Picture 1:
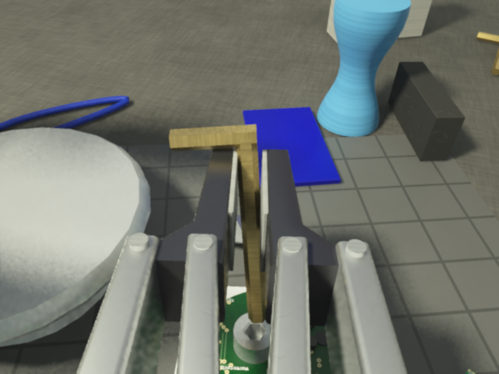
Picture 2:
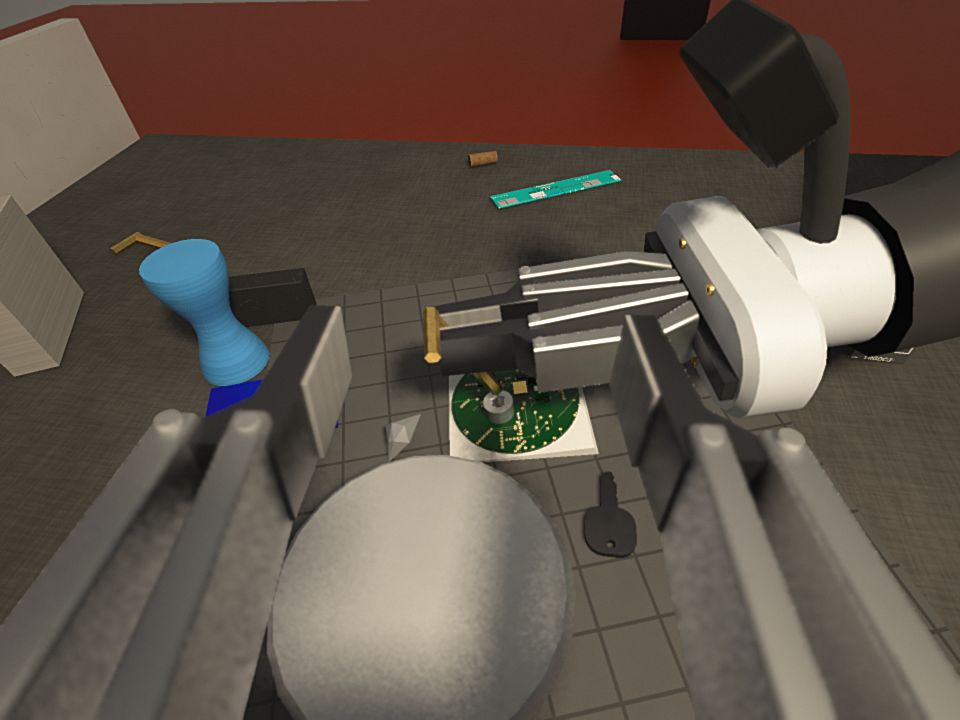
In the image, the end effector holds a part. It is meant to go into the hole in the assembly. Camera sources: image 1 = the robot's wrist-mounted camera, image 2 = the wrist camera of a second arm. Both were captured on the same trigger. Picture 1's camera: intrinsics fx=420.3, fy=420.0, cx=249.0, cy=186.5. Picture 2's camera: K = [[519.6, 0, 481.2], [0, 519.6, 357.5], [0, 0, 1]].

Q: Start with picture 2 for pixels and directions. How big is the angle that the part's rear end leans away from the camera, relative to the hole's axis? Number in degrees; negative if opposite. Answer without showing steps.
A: -5
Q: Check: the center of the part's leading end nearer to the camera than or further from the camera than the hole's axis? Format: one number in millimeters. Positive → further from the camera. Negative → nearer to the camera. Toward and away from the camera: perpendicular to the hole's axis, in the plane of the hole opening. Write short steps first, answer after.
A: Picture 2: leading end at [497, 390], hole at [498, 401]
Picture 1: leading end at [257, 318], hole at [255, 330]
Let g be the gap along the axis, d the offset away from picture 2's camera, and s the offset to the right in picture 2
s ≈ 0.6 mm
In picture 2 it looks 5.9 mm out along the axis: 0.64 g + 0.77 d = 5.9
In picture 1 it looks 0.8 mm across the axis (right is positive): 1.0 d + 0.08 s = 0.8
Solving: g = 8.3 mm, d = 0.8 mm
Final answer: +0.8
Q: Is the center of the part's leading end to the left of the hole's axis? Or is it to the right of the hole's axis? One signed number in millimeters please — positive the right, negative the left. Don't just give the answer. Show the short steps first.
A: Leading end at [497, 390], hole at [498, 401]
Gap along the axis ≈ 8.3 mm
Pushed straight in, it lands at [498, 400]
Its miss has a component of 1.1 px to the right
Scale that way ≈ 1.8 px/mm
Offset = 1.1 / 1.8 = 0.6 mm
Final answer: +0.6
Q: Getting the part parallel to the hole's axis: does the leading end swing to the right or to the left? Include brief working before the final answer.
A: Leading end at [497, 390]
50 mm back along its center line: [450, 339]
If it were straight, that would be at [485, 322]
The difference has a component of 37.3 px to the left
At about 2.1 px/mm, that's 37.3 / 2.1 = 17.8 mm
Its rear end leans asin(17.8 / 50) = 21° that way, so its leading end points to the right
Final answer: left
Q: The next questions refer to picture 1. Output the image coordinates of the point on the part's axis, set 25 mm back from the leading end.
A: [253, 257]
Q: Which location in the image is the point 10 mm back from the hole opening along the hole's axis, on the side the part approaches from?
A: [255, 314]
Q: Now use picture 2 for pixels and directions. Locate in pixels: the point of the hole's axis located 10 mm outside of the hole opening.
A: [496, 389]
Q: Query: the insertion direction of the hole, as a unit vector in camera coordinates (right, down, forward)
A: [0.13, 0.69, 0.71]
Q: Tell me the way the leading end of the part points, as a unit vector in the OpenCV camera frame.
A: [0.46, 0.53, 0.71]
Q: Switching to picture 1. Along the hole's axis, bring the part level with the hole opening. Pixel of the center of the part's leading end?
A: [257, 331]
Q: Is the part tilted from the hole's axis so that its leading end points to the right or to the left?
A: right
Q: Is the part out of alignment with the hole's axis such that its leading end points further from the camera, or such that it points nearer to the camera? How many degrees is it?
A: nearer, 20 degrees
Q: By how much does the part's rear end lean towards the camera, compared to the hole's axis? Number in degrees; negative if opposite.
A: -20
